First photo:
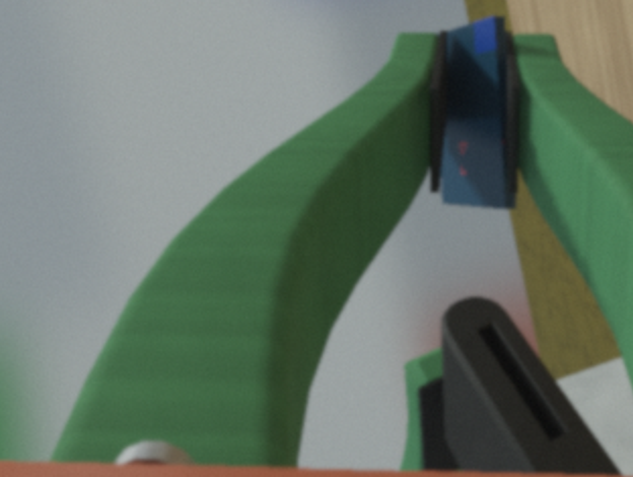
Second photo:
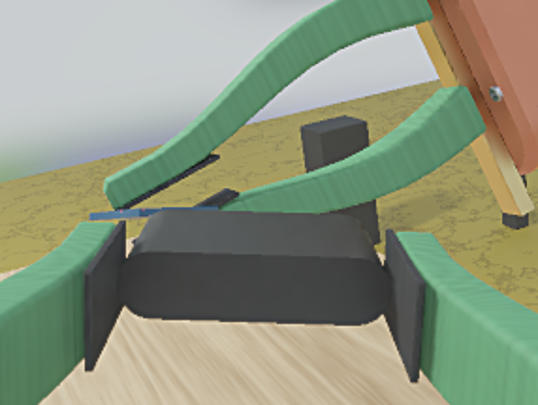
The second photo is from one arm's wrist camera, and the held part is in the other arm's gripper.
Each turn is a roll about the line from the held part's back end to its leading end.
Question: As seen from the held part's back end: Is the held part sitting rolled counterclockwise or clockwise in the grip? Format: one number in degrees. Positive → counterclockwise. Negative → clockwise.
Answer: 27.7
